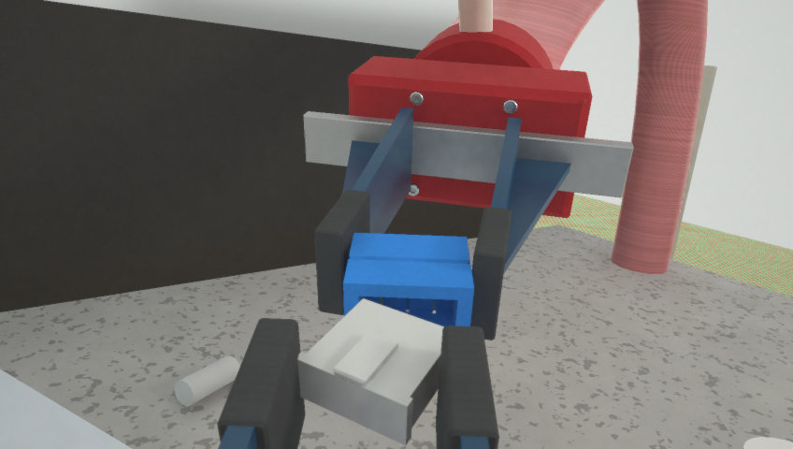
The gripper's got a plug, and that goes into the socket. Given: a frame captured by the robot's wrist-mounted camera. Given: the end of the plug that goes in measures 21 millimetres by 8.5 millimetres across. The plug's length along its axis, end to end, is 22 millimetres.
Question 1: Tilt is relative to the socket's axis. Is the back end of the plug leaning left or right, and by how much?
Left, 27°
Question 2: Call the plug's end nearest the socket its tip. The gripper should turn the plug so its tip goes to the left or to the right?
So the tip goes to the left.
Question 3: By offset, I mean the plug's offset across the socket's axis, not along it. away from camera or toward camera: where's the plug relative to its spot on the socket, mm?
toward camera, 4 mm
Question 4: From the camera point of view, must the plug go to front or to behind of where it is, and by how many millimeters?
To behind, 4 mm
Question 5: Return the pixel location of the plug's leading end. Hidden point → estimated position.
[408, 330]
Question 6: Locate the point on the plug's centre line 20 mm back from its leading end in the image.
[354, 393]
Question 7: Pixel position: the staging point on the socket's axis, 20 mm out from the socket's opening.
[405, 379]
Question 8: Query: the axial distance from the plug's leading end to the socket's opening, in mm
11 mm
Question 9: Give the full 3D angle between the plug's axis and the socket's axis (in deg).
27°
